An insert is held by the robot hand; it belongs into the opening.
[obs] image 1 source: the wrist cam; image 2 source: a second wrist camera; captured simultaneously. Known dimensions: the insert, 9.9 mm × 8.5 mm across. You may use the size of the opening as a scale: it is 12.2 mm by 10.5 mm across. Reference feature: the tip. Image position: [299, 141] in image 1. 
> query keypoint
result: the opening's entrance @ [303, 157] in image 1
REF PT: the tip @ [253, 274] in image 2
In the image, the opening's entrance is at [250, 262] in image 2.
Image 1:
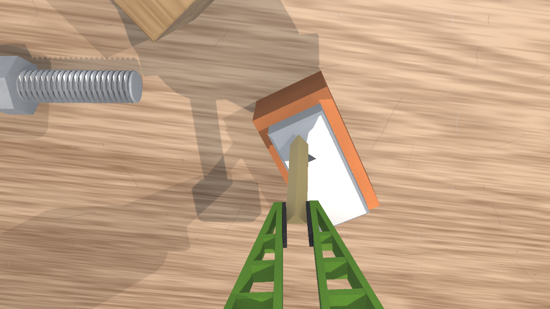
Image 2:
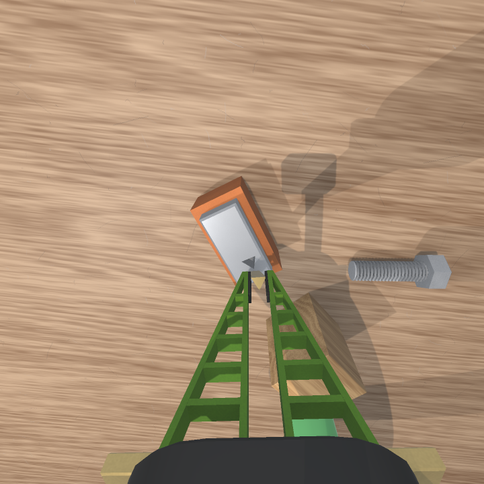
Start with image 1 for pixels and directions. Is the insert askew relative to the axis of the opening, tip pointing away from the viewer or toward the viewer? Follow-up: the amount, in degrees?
toward, 26°

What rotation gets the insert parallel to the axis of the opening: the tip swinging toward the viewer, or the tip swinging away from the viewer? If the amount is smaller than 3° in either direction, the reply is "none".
away

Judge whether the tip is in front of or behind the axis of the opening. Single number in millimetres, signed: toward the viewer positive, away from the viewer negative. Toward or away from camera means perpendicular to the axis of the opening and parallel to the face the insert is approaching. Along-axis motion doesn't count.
10.7

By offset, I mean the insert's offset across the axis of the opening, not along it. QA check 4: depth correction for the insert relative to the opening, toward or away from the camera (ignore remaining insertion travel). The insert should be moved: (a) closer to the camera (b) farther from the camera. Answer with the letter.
b

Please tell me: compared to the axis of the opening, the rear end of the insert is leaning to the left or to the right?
left

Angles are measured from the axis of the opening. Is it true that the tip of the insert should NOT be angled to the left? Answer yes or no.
no

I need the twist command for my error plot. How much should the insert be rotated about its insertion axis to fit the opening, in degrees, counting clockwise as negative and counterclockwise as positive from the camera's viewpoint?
22°

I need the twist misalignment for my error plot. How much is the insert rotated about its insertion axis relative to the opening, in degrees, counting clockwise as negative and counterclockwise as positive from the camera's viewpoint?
-22°

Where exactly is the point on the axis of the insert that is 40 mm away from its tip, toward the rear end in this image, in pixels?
[296, 207]

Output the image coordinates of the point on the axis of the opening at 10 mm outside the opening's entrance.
[304, 166]

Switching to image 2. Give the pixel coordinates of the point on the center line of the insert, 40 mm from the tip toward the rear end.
[257, 280]

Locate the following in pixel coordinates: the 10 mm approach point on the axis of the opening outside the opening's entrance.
[250, 268]

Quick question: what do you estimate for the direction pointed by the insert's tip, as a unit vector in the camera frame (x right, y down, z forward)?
[-0.04, 0.03, 1.00]

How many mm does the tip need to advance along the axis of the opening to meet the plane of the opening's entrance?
1.8 mm

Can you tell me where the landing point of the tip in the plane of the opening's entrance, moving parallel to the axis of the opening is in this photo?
[253, 273]

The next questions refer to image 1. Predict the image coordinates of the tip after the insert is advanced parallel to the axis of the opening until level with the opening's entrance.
[298, 140]
